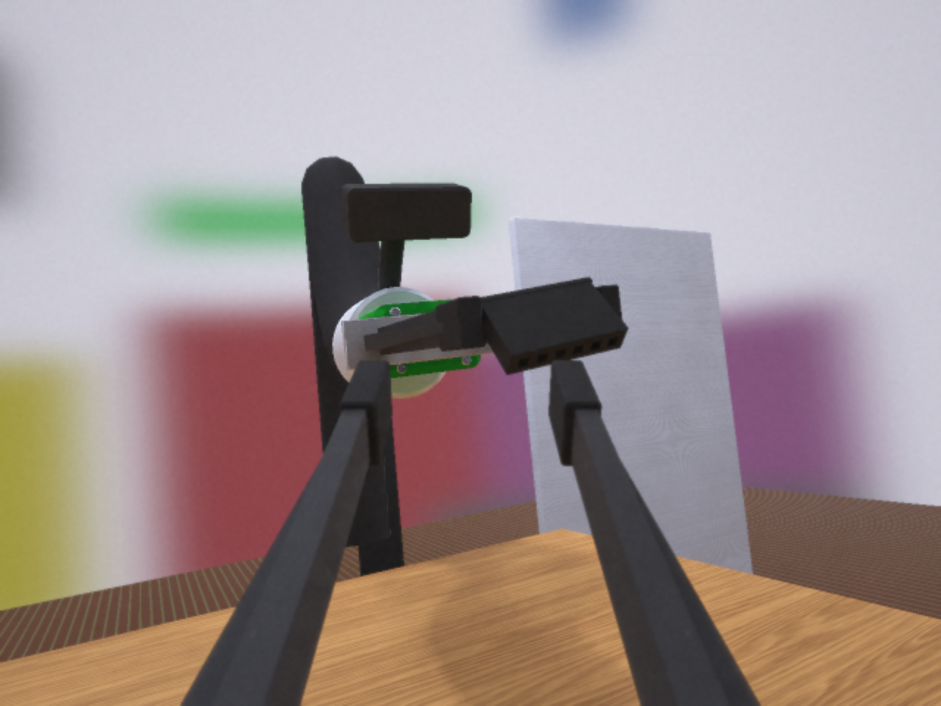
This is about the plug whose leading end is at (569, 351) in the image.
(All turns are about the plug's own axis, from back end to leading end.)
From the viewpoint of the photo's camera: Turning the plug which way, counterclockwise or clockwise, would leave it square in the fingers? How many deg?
clockwise, 4 degrees
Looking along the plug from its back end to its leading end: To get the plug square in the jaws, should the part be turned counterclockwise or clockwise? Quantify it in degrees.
counterclockwise, 4 degrees
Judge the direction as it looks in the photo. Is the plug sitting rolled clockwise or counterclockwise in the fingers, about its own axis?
counterclockwise
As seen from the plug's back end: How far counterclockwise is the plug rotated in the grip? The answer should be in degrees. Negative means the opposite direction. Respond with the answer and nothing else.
-4
